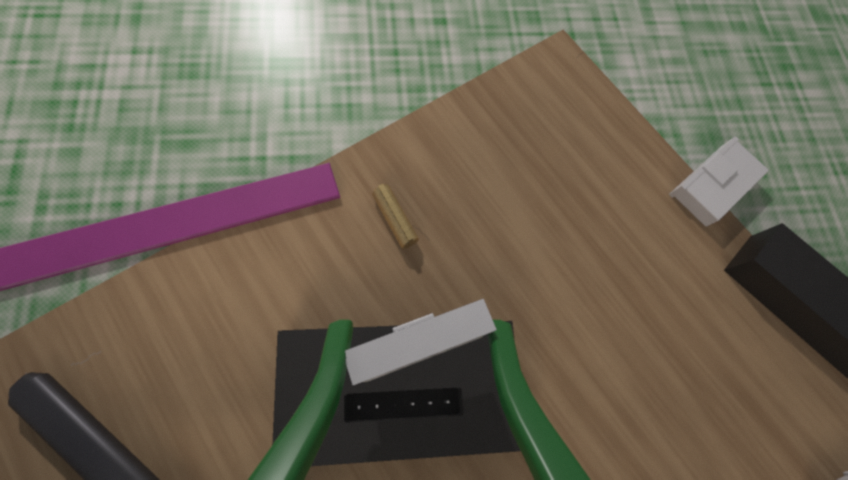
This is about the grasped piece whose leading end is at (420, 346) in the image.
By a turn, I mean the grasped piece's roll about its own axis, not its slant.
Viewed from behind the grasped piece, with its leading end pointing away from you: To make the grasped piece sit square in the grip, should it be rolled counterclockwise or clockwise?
clockwise

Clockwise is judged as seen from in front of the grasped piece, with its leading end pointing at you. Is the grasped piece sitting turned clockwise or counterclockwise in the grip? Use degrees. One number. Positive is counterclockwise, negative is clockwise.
-20

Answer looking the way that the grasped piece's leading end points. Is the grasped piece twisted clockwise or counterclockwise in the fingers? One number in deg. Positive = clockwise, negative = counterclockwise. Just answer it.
-20
